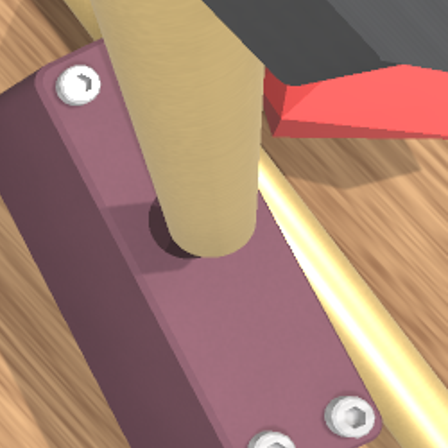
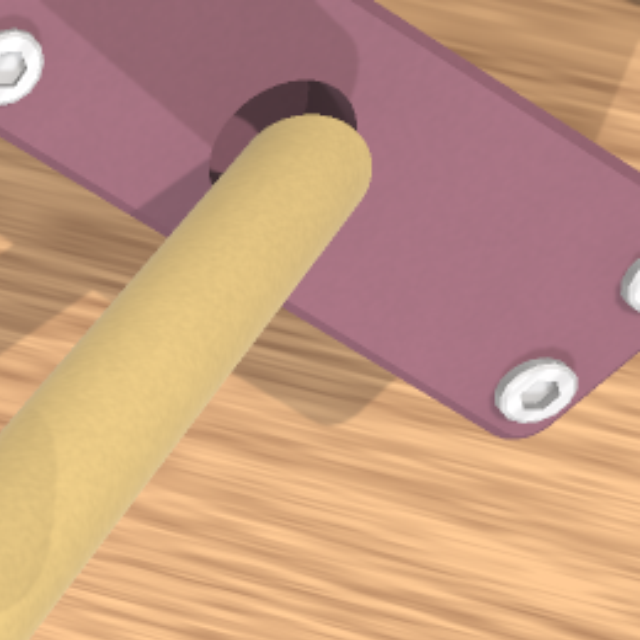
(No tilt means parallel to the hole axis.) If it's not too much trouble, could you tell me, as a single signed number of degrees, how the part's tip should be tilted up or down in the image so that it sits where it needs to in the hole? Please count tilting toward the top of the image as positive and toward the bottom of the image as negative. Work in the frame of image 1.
+12°
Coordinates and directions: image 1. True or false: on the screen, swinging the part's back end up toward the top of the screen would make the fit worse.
True
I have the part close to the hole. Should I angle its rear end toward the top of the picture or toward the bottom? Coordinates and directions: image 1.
Bottom
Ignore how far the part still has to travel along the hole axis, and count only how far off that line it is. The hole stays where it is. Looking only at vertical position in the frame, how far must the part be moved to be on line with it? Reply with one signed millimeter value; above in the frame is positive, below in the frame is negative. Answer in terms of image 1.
+0.8 mm
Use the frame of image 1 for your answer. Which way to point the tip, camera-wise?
Toward the camera.
